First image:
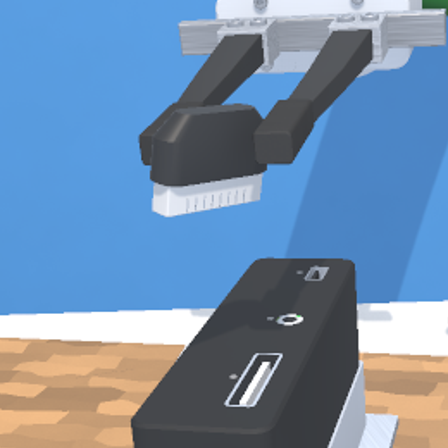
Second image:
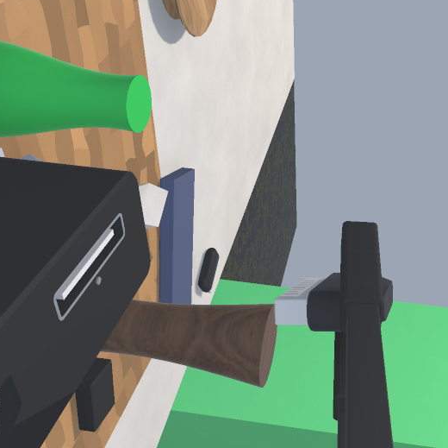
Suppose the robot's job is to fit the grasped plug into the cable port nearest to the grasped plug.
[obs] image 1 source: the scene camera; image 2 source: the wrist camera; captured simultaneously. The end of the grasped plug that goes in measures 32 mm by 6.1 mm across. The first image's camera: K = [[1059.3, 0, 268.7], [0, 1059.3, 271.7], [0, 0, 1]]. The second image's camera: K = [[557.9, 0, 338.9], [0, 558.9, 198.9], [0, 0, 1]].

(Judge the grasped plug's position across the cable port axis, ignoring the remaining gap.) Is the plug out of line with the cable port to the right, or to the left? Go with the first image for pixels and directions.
left
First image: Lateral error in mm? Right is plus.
-8.6 mm
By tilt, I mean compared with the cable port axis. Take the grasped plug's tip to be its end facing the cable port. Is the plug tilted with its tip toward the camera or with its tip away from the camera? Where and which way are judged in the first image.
It's tilted 2° with its tip away from the camera.
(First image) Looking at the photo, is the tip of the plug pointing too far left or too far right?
It's pointing too far left.
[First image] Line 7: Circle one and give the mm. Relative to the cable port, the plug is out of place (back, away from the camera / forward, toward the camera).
Forward, toward the camera, 1.5 mm
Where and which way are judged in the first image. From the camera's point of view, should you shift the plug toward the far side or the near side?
The far side
